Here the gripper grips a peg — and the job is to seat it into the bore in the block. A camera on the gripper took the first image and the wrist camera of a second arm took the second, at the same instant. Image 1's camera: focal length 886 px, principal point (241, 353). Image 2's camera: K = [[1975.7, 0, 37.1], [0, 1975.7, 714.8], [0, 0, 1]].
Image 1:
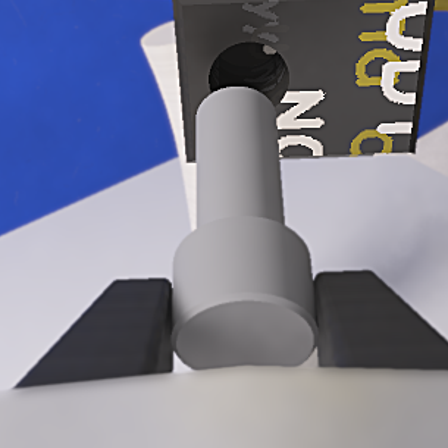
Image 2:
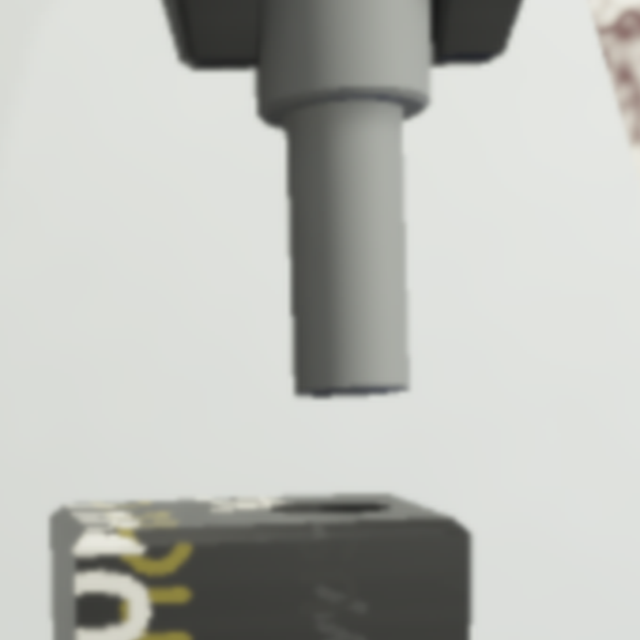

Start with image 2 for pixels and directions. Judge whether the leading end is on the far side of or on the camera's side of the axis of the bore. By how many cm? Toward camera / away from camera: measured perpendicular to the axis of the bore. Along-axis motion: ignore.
0.03 cm to the far side
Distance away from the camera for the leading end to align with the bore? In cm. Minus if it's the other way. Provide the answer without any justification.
-0.03
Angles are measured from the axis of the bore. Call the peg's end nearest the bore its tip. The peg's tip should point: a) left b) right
a
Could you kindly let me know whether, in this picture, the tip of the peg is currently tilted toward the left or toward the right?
The tip is tilted toward the right.
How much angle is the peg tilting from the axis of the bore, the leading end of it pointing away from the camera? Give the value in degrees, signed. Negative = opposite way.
-7.9
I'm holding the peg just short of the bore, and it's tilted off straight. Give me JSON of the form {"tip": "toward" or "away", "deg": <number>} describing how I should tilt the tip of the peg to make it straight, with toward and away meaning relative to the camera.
{"tip": "away", "deg": 7.9}
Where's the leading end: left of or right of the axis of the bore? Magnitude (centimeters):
0.17 cm right
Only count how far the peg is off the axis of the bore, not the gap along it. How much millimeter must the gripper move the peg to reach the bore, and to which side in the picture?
1.7 mm to the left
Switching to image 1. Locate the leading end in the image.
(236, 120)
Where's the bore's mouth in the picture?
(249, 80)
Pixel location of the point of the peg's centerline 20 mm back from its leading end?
(241, 247)
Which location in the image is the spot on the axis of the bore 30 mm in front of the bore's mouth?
(258, 231)
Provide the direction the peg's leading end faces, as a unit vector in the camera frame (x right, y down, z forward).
[-0.03, -0.81, 0.59]
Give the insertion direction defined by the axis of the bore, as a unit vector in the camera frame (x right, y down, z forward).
[-0.02, -0.71, 0.70]
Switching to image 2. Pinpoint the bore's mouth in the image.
(329, 507)
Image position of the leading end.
(351, 392)
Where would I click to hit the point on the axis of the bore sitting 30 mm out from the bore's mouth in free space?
(330, 124)
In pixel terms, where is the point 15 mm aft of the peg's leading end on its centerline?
(346, 203)
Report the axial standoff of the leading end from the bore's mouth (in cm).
0.93
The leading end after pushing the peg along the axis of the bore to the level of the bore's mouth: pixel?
(351, 507)
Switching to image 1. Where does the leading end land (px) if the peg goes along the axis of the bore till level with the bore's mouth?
(234, 80)
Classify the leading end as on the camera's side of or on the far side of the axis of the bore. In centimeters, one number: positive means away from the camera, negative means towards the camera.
-0.01
